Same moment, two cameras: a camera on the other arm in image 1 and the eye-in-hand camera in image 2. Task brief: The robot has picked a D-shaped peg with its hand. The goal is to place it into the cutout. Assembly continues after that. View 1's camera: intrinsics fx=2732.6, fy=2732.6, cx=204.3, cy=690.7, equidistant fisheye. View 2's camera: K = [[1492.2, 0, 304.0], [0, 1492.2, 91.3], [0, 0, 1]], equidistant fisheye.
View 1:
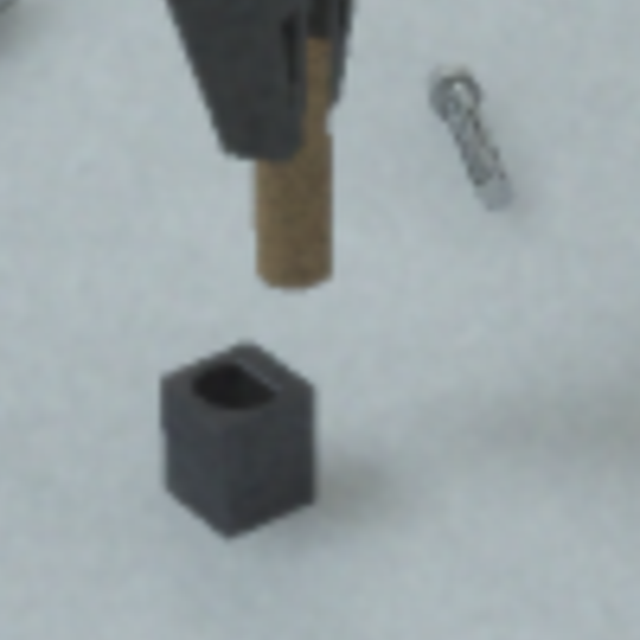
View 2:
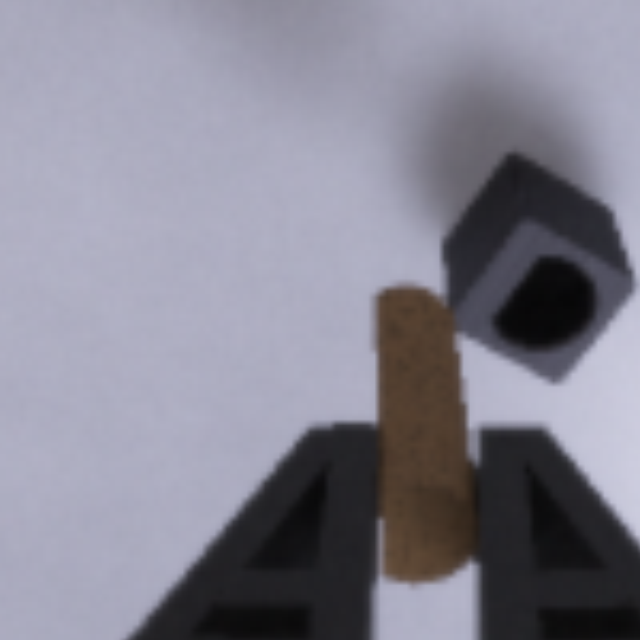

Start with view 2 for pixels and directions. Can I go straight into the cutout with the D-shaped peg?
Not yet. Roll the D-shaped peg 33 deg clockwise, as seen from its back end. Shift the D-shaped peg 12.5 mm right and 3.9 mm away from the camera. Then slide it straight in.
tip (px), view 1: (295, 270)
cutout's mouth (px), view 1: (237, 383)
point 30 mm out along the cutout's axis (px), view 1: (230, 148)
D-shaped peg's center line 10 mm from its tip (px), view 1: (292, 194)
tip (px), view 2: (404, 329)
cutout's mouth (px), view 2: (542, 304)
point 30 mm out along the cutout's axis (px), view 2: (582, 500)
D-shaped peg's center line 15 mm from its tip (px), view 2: (411, 428)
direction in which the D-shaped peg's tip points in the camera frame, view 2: [0.03, -0.37, 0.93]
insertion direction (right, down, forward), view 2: [0.04, -0.36, 0.93]
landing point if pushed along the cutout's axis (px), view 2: (403, 285)
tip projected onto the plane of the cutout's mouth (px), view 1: (296, 328)
